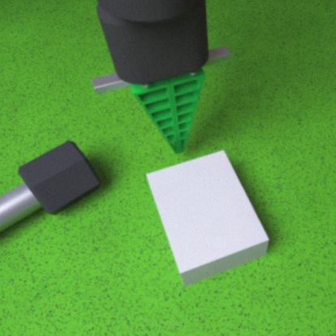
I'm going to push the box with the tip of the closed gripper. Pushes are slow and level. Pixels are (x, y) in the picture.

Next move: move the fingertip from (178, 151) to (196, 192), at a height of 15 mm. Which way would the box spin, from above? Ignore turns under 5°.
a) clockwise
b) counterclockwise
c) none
c
